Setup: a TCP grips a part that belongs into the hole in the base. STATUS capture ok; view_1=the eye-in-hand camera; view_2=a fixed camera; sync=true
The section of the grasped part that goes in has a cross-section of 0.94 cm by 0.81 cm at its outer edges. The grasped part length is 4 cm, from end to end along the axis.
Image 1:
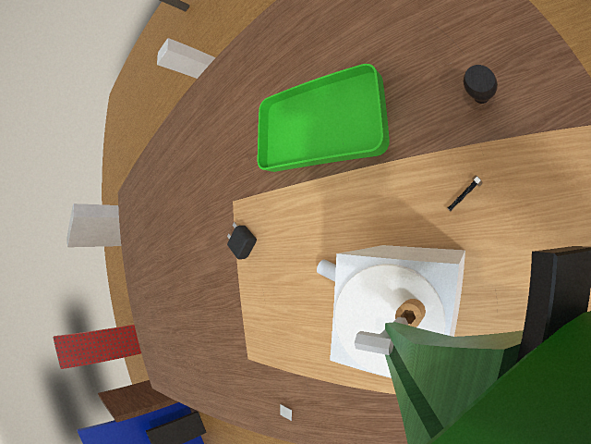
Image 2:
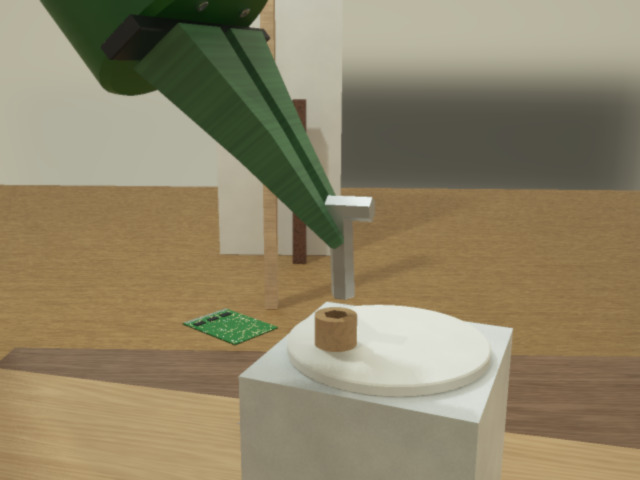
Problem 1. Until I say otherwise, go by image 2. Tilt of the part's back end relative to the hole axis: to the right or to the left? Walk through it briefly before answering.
Tip at [343, 296]
30 mm back along its center line: [340, 222]
If it were straight, that would be at [344, 221]
The difference has a component of 3.5 px to the left
At about 2.64 px/mm, that's 3.5 / 2.64 = 1.3 mm
Its back end leans asin(1.3 / 30) = 2° that way, so its tip points to the right
=> left
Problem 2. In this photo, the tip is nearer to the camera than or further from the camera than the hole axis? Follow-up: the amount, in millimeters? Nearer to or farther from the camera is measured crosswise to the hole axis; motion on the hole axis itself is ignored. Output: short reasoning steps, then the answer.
Image 2: tip at [343, 296], hole at [335, 314]
Image 1: tip at [401, 323], hole at [408, 316]
Let g be the gap along the axis, d the offset away from image 2's camera, and s the offset to the right in image 2
s ≈ 2.7 mm
In image 2 it looks 7.1 mm out along the axis: 0.93 g + 0.36 d = 7.1
In image 1 it looks -0.3 mm across the axis (right is positive): 0.8 d - 0.6 s = -0.3
Solving: g = 7.0 mm, d = 1.6 mm
=> further, 1.6 mm
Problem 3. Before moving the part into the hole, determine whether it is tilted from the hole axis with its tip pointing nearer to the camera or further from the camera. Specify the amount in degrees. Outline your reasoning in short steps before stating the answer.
If it were straight, the part would be seen about 71° from end-on
It's seen about 68° from end-on
Its back end leans 71 - 68 = 3° nearer to the camera, so its tip points further from the camera
=> further, 3 deg
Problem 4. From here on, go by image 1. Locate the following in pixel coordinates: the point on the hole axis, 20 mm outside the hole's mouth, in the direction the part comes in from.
[398, 327]
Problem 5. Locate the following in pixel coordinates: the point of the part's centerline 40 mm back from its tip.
[378, 347]
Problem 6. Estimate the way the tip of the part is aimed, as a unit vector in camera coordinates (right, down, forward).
[0.60, 0.07, 0.80]
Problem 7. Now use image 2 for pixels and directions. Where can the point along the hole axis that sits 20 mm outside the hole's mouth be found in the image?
[336, 265]
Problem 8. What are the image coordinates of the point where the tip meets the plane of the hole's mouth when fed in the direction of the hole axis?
[342, 312]
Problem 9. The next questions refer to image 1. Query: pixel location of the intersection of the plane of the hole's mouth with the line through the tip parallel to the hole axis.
[404, 320]
